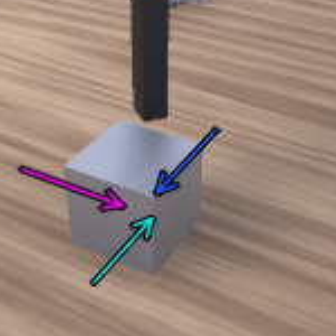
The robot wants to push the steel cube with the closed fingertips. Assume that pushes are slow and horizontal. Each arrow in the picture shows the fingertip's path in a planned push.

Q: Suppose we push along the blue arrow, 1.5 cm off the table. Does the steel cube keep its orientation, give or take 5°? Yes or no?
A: No
